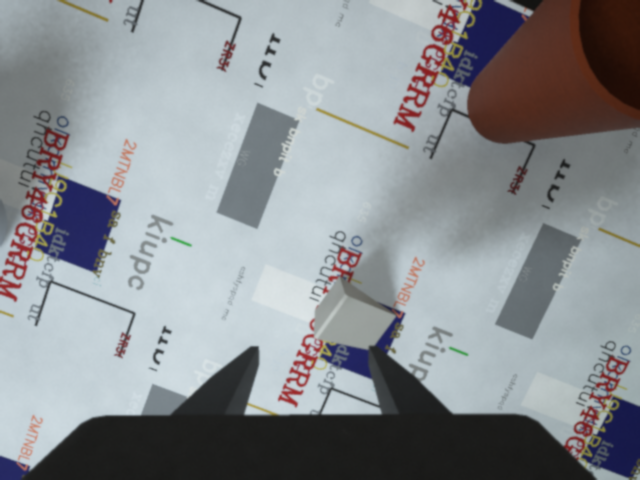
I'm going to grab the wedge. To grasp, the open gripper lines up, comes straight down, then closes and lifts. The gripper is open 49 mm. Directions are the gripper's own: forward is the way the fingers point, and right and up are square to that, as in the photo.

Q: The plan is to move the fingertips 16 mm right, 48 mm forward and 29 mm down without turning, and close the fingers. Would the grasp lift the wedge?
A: No
